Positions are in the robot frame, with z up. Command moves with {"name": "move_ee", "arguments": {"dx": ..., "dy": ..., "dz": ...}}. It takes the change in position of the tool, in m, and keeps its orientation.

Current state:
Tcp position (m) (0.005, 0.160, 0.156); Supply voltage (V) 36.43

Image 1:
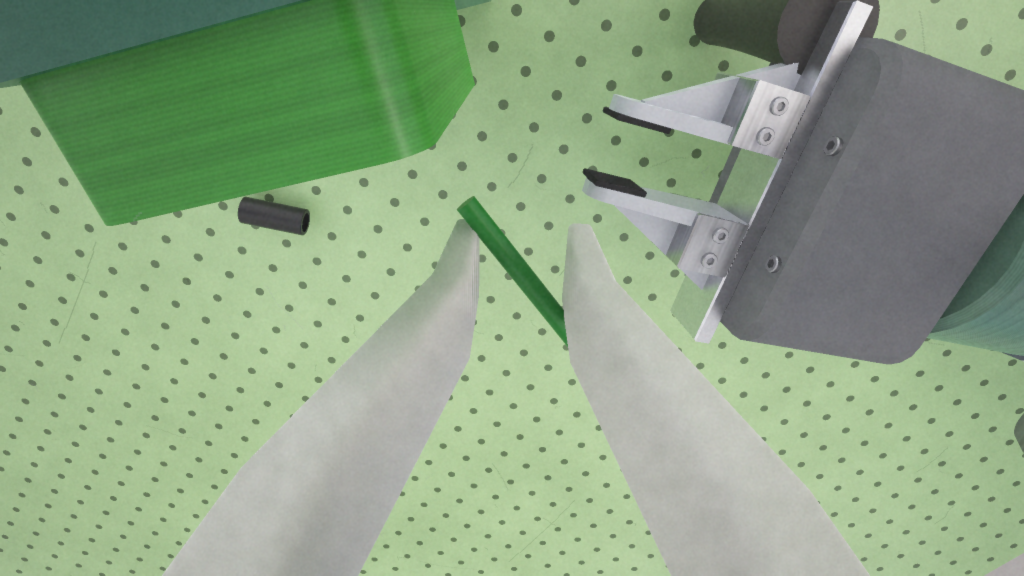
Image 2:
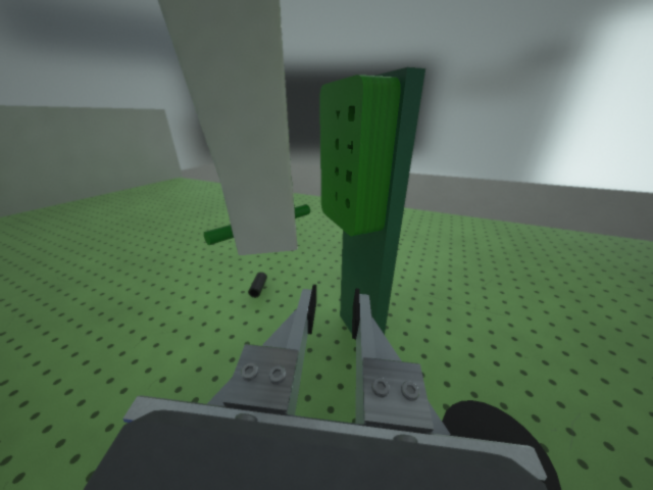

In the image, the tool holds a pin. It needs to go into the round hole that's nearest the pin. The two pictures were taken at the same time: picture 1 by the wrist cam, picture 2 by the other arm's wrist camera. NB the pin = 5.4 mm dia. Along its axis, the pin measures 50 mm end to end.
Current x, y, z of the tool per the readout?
(0.005, 0.160, 0.156)
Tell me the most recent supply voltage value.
36.43 V
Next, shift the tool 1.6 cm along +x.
{"name": "move_ee", "arguments": {"dx": 0.016, "dy": 0.000, "dz": 0.000}}
